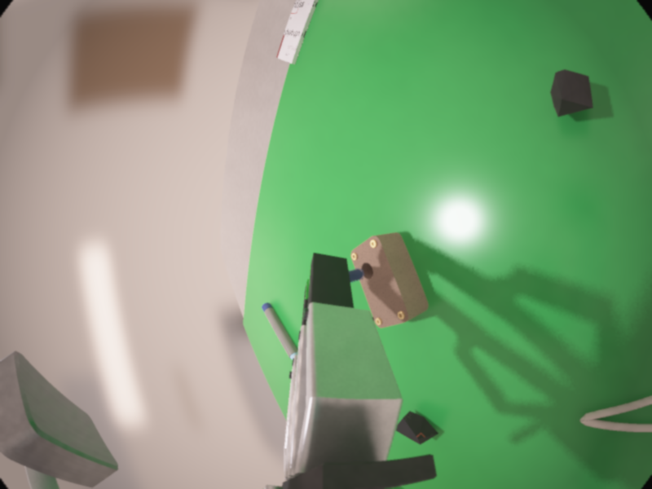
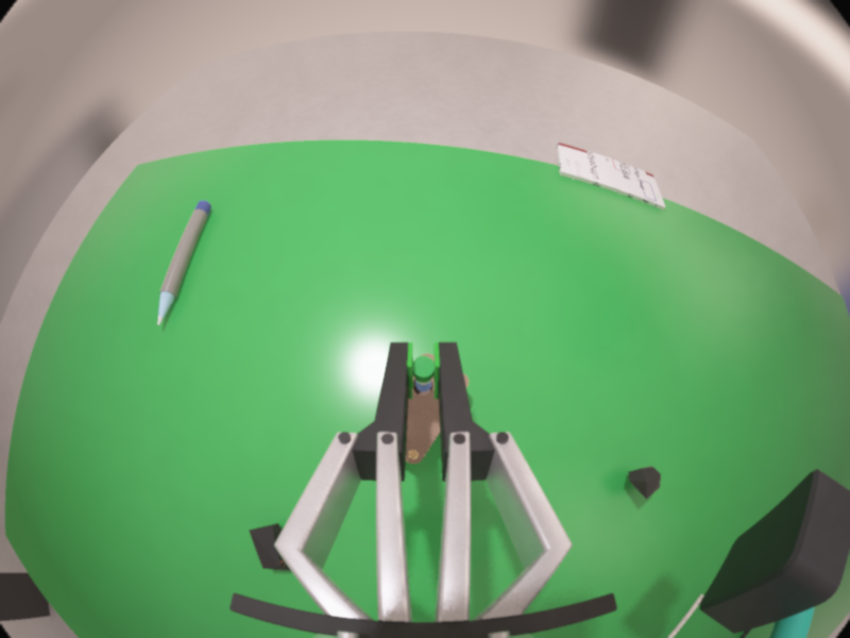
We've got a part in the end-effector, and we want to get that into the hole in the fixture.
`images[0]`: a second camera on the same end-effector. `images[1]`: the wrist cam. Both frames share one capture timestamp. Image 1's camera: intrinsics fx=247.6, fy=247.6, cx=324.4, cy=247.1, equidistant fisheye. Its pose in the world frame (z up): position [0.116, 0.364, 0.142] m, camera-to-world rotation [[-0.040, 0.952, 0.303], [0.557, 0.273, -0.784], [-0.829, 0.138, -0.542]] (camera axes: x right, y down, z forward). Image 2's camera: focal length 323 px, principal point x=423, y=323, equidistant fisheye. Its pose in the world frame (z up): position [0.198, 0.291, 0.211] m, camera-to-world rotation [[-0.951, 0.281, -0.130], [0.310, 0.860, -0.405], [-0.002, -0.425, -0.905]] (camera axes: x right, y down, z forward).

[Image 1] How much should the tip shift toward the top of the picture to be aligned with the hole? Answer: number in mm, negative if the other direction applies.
0.6

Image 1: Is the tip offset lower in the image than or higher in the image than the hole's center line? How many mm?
0.6 mm lower

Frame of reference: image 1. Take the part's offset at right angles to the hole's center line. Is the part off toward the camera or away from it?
toward

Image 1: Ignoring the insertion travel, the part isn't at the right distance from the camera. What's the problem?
It's too close to the camera.

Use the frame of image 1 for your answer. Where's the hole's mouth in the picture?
x=366, y=271

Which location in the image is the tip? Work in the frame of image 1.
x=360, y=273

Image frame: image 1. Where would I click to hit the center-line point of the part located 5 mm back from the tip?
x=354, y=275

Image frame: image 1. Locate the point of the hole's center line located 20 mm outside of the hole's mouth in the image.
x=345, y=276

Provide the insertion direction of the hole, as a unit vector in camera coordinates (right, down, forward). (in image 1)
[0.83, -0.14, 0.54]

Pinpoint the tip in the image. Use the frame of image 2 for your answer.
x=423, y=384

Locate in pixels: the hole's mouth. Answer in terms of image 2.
x=422, y=385

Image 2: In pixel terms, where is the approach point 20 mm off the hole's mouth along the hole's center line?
x=422, y=376

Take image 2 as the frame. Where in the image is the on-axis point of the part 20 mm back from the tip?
x=423, y=375

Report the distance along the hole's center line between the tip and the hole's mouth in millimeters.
7.7 mm

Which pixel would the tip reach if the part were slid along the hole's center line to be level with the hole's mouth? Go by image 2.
x=423, y=387

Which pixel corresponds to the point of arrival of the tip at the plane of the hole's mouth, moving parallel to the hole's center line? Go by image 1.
x=368, y=271
